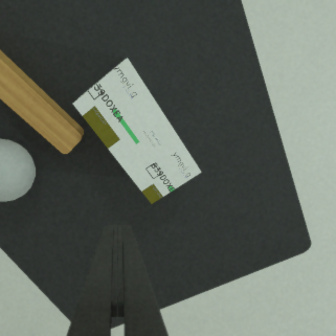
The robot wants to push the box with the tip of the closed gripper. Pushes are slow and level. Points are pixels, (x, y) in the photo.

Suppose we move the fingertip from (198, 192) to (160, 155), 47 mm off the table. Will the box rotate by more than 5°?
No
